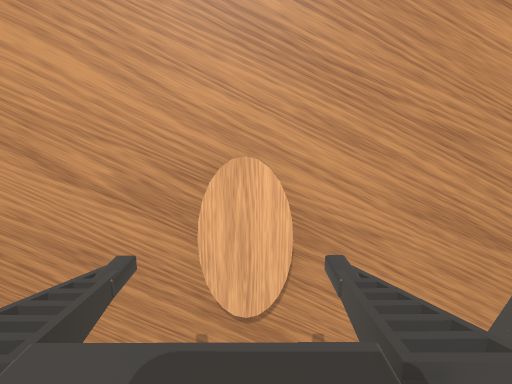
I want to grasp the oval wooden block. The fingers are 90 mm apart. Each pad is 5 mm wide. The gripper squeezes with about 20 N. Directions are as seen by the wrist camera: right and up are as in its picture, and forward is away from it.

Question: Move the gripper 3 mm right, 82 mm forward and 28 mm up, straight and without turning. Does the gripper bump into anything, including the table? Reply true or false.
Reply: false

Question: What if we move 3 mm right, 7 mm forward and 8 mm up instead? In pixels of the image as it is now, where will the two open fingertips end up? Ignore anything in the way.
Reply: [148, 244] and [328, 244]

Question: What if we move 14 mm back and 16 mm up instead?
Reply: [125, 234] and [331, 234]

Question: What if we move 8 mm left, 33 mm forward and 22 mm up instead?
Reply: [144, 212] and [299, 212]

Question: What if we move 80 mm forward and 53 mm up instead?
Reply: [176, 165] and [301, 165]
